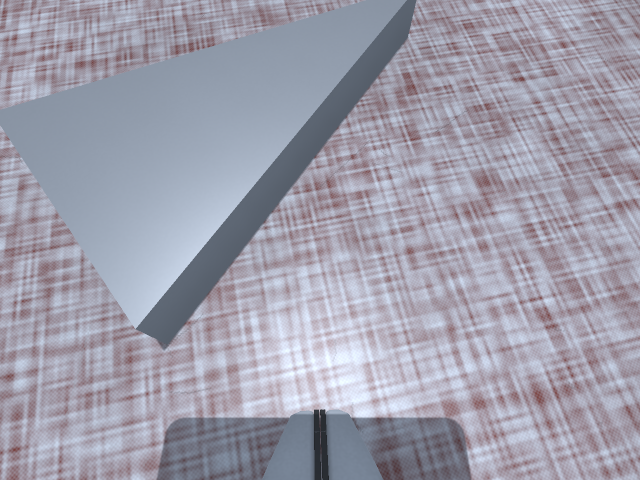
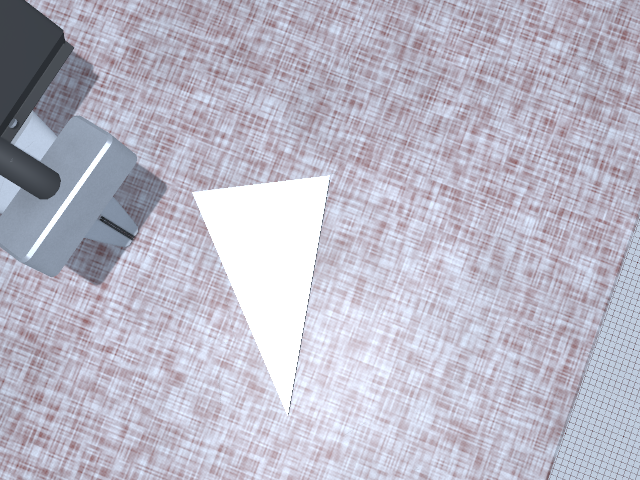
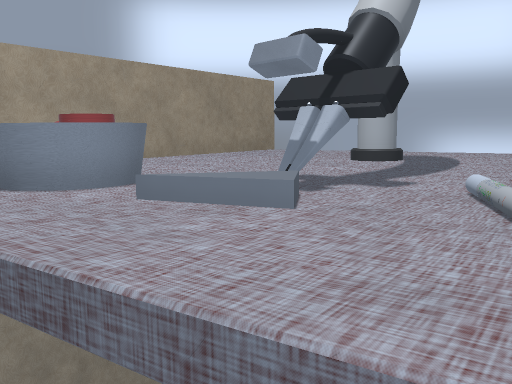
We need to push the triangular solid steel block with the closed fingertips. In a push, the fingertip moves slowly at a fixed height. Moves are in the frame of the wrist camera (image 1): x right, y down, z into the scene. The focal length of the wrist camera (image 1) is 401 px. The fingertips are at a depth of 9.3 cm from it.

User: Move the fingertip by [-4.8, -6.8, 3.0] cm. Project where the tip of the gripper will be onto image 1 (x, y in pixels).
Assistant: [165, 150]

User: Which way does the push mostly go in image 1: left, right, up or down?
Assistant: up

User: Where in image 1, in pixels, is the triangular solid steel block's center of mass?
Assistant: [210, 140]

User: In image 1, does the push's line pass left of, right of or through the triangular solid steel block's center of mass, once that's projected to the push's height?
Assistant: Left of it

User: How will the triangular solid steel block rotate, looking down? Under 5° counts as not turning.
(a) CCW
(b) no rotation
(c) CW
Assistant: c
